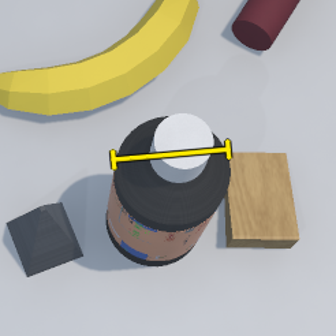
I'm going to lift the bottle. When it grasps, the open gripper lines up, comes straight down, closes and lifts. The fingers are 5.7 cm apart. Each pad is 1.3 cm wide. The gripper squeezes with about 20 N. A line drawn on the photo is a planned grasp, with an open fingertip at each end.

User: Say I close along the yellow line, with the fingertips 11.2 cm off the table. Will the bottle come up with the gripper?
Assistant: Yes
